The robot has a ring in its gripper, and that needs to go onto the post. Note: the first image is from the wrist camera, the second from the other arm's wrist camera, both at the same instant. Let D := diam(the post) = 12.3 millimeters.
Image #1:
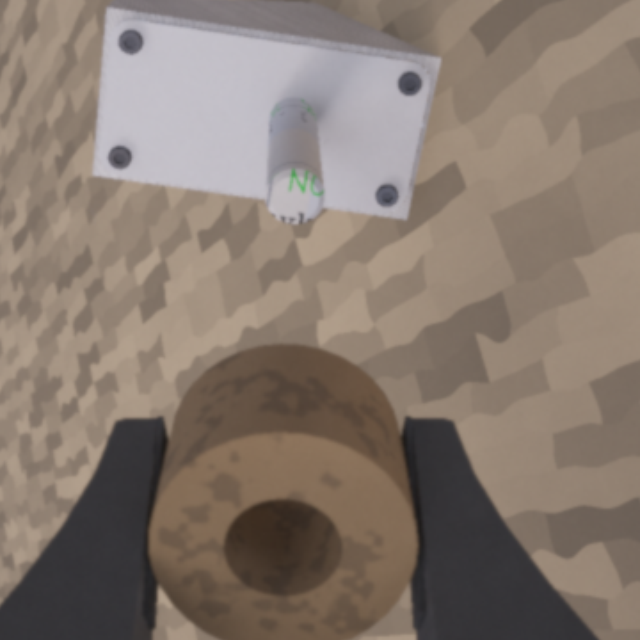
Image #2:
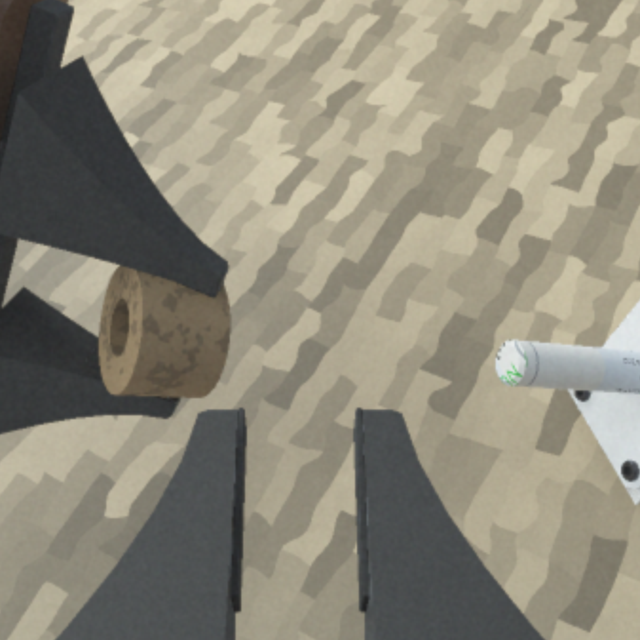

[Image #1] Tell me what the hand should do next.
Shift the ring 2 mm to the right and 1 mm further from the camera. Then slide it straight on.
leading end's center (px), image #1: (285, 444)
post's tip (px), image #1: (295, 198)
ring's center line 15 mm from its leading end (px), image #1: (283, 519)
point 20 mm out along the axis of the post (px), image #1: (296, 237)
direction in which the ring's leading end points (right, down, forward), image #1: [0.01, -0.36, 0.93]
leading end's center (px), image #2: (204, 333)
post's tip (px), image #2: (507, 362)
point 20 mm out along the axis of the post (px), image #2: (445, 357)
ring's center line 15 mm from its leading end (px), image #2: (141, 329)
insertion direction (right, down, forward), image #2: [0.89, 0.12, 0.44]
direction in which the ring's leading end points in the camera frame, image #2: [0.87, 0.12, 0.47]
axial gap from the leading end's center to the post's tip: 88 mm
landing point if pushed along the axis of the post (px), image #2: (511, 358)
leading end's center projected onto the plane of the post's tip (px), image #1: (284, 195)
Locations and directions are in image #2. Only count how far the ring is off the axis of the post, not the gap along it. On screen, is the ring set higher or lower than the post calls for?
higher
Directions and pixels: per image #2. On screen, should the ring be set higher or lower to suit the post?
lower
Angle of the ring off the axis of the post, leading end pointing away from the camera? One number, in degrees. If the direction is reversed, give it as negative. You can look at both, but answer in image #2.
2
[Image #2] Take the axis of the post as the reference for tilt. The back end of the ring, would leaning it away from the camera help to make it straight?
Yes
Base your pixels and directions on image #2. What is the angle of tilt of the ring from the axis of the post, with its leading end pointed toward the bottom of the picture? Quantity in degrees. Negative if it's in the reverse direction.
0
